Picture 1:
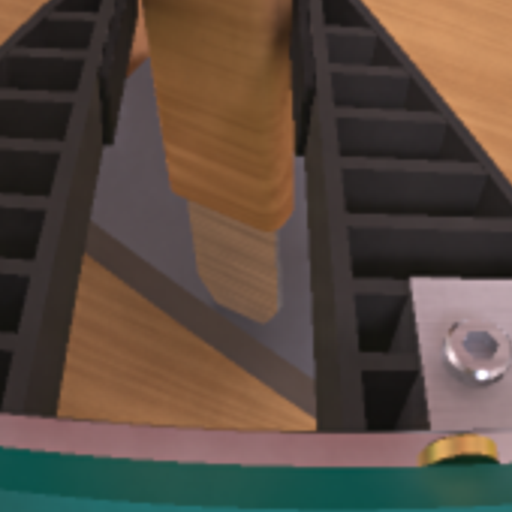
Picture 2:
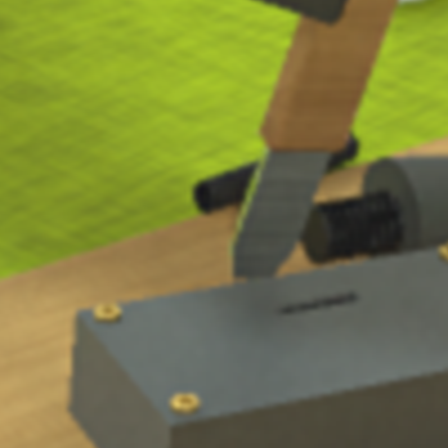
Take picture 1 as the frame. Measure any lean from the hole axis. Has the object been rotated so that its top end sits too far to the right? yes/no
no
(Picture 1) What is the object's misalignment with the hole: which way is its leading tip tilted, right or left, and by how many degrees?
Right, 7.2 degrees
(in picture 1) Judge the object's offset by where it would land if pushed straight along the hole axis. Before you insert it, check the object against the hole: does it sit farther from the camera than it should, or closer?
Closer
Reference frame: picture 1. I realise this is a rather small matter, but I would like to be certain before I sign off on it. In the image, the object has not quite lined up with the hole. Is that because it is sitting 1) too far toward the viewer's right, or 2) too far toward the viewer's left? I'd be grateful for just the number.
1
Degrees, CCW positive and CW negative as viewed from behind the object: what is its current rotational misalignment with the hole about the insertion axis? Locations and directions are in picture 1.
5.6°
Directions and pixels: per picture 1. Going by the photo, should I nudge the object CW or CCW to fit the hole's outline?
Nudge it 5.6° CW.
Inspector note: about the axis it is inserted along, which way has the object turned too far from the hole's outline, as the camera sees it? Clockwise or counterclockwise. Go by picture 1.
counterclockwise
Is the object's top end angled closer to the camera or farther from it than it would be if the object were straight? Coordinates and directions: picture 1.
It's angled farther from the camera.
